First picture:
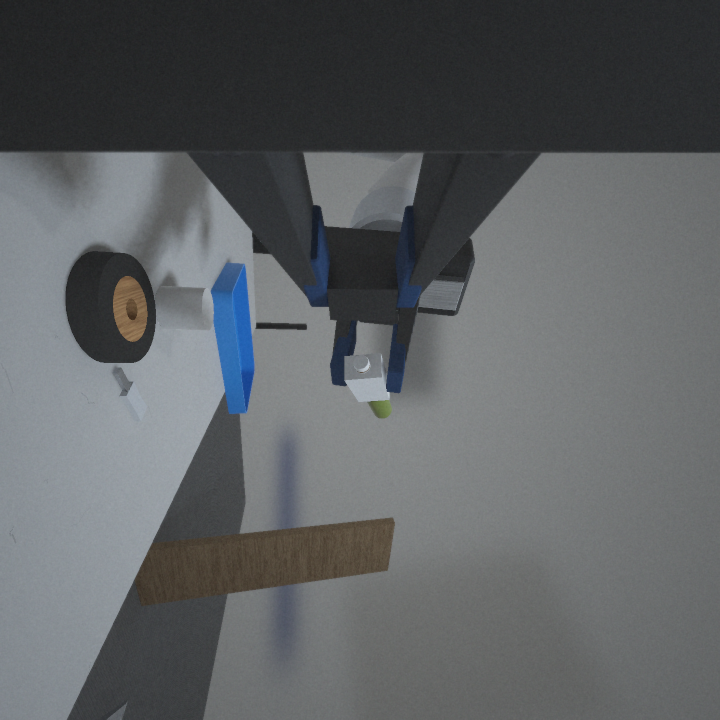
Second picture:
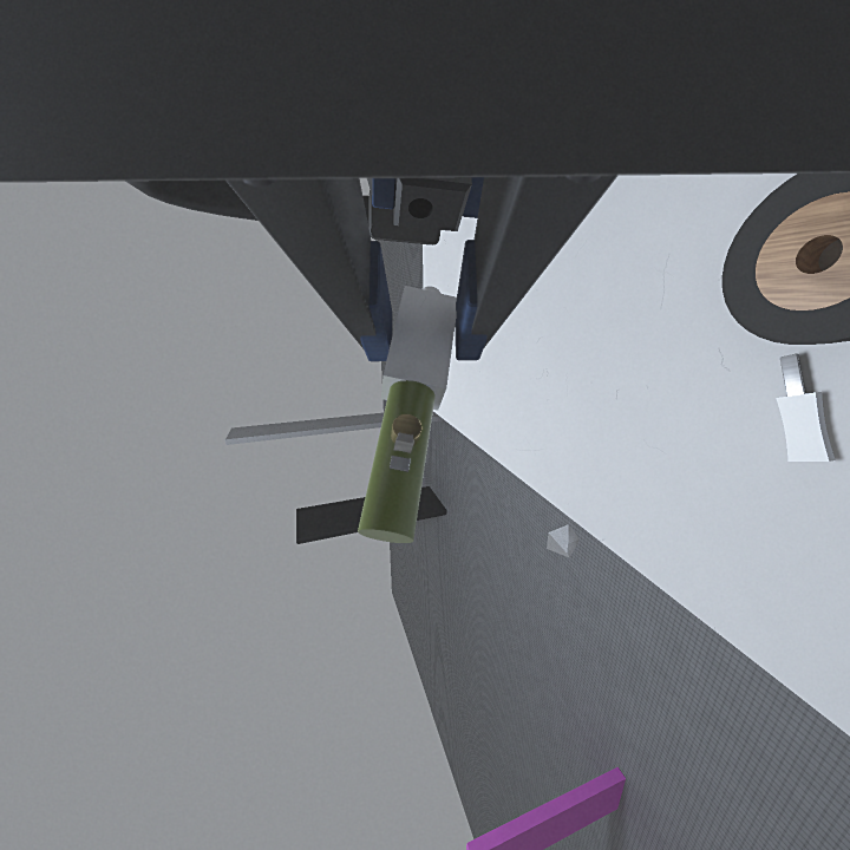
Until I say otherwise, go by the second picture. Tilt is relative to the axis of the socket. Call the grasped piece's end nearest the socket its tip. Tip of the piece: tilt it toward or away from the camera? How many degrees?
Toward, 15°
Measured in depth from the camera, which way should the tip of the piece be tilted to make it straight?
Toward the camera
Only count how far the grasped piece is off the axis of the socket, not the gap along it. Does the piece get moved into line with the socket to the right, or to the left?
left
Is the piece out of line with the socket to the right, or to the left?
right
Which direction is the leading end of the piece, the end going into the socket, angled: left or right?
right
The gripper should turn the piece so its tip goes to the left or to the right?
So the tip goes to the left.
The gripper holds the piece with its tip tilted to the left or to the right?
The tip is tilted to the right.
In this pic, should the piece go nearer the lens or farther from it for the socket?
Nearer
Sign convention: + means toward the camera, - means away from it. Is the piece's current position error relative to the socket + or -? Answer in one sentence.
The error is -.
